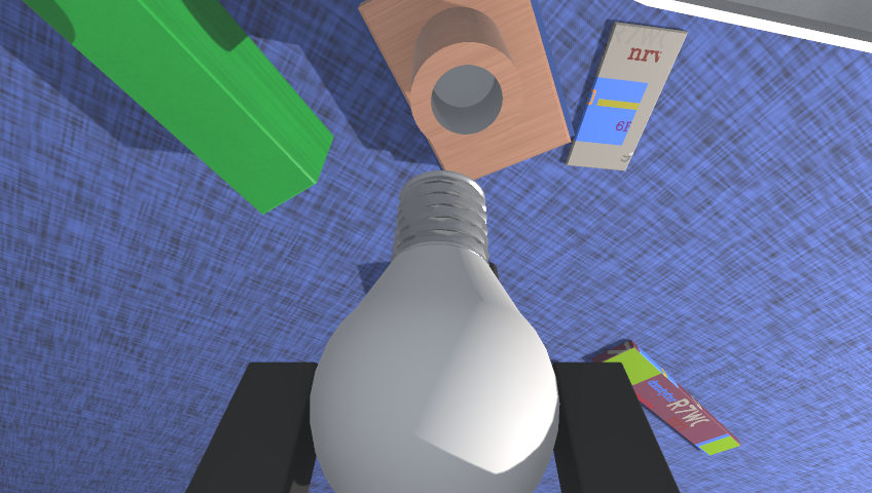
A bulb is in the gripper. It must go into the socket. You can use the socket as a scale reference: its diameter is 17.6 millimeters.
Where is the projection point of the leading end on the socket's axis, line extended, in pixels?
(478, 174)

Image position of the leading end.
(442, 199)

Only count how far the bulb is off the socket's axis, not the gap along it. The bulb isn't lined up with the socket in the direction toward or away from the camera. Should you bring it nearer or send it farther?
Nearer

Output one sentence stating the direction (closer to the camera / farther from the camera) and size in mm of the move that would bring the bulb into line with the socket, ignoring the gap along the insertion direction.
Move it 5 mm closer to the camera.

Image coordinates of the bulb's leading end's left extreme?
(403, 201)

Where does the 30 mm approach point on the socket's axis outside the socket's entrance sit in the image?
(477, 164)

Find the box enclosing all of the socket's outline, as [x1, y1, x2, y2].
[430, 64, 502, 134]

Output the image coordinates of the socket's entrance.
(466, 101)

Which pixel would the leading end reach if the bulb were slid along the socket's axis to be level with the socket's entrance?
(439, 122)

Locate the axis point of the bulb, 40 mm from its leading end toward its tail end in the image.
(434, 417)

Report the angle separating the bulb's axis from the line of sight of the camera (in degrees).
48°

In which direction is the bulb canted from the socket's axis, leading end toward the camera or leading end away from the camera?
toward

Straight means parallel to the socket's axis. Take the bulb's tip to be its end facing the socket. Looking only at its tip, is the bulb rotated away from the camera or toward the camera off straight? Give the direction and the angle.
Toward the camera, 12°
